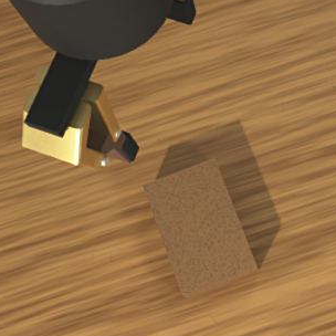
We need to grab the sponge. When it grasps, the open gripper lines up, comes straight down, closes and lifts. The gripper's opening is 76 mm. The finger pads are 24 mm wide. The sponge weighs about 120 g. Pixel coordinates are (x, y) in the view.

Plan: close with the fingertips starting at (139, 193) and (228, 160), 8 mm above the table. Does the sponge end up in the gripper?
Yes
